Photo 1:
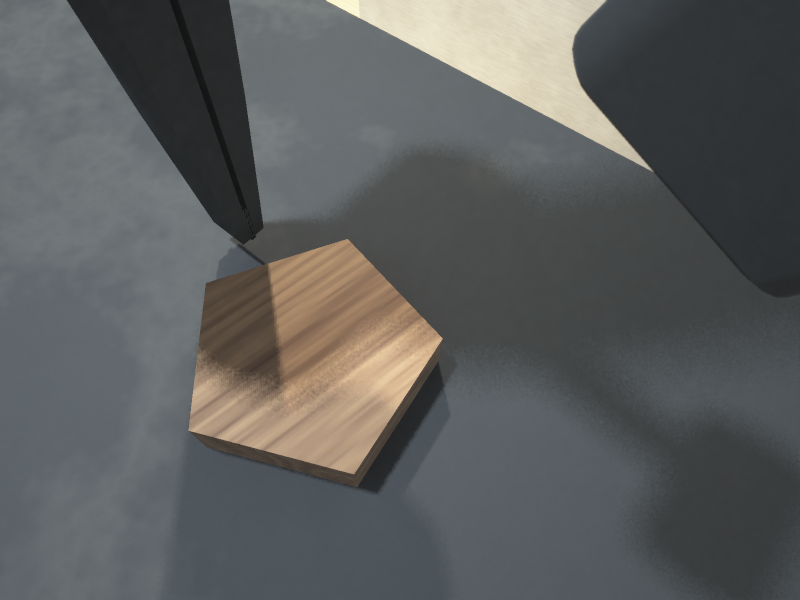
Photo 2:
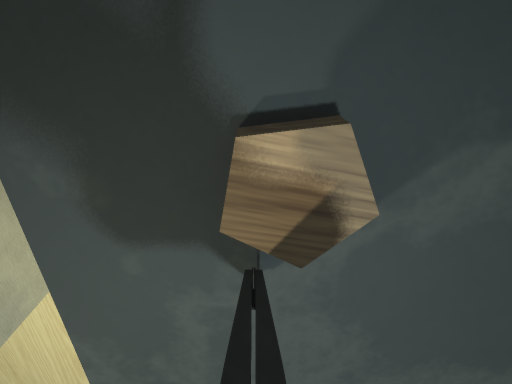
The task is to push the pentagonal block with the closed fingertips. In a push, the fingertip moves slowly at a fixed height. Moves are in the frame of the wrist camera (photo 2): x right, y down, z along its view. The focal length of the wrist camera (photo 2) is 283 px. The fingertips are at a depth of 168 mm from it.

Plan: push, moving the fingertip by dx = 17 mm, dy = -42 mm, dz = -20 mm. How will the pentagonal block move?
It slides along with almost no turn.

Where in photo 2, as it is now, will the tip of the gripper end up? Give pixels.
(285, 208)

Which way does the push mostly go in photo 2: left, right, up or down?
up
